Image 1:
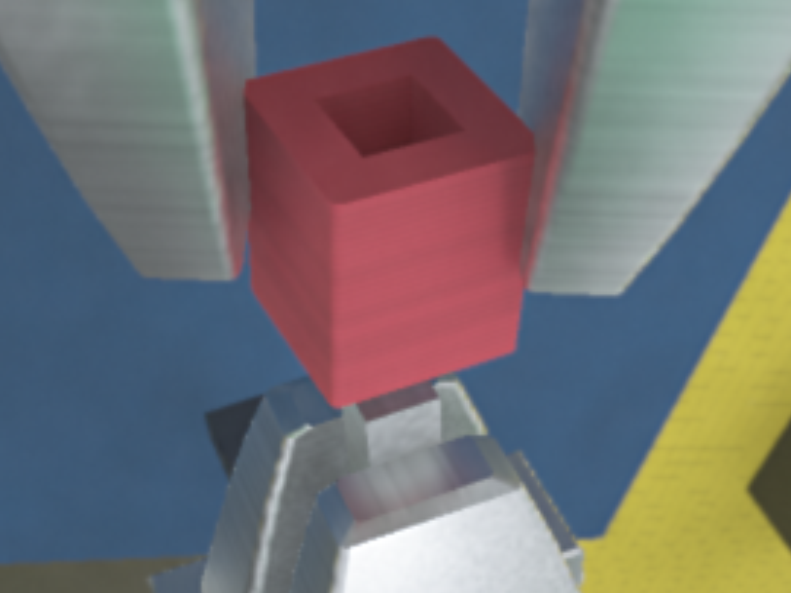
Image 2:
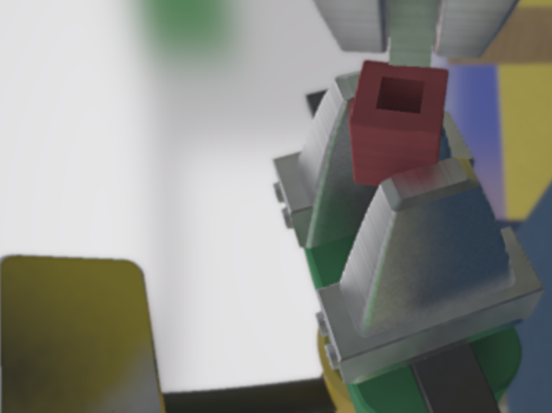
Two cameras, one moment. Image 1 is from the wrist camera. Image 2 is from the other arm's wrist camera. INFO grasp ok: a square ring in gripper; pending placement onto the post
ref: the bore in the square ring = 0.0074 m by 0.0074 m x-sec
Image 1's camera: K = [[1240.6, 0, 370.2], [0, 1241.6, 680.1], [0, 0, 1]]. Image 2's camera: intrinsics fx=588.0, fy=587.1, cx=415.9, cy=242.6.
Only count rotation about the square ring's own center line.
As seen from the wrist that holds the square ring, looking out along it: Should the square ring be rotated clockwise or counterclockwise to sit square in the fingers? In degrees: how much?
clockwise, 28 deg

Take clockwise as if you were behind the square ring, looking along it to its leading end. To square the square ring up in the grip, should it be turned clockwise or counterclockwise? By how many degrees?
clockwise, 28 deg

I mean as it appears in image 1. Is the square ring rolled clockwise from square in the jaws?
no

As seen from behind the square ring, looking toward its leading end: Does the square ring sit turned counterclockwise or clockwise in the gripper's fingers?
counterclockwise

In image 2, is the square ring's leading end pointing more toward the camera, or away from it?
toward
